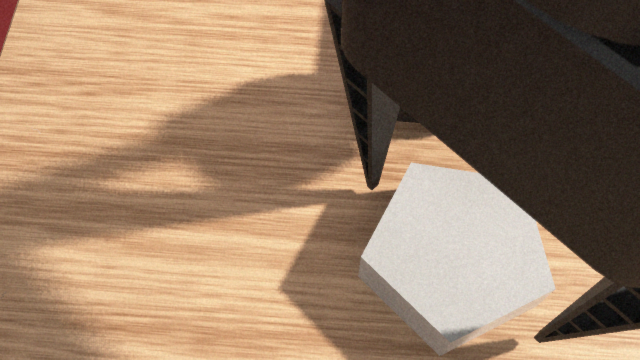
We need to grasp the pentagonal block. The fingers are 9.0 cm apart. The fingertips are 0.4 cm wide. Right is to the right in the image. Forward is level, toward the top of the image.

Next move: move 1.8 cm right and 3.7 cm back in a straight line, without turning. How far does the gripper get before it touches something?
About 1.3 cm
